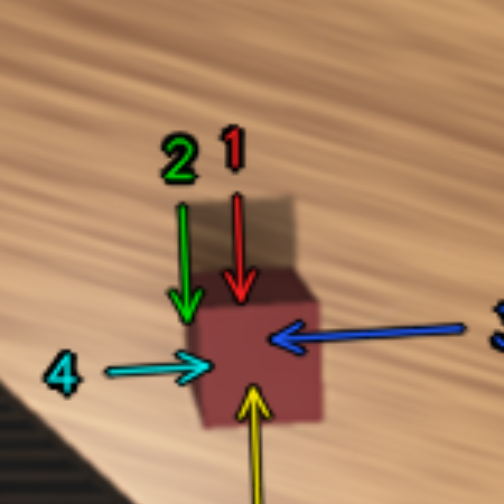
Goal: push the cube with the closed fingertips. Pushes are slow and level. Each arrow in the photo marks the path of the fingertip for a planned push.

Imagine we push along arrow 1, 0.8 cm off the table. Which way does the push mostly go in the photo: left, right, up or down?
down

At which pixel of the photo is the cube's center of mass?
[250, 343]

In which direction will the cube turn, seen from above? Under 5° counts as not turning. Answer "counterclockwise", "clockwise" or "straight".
straight
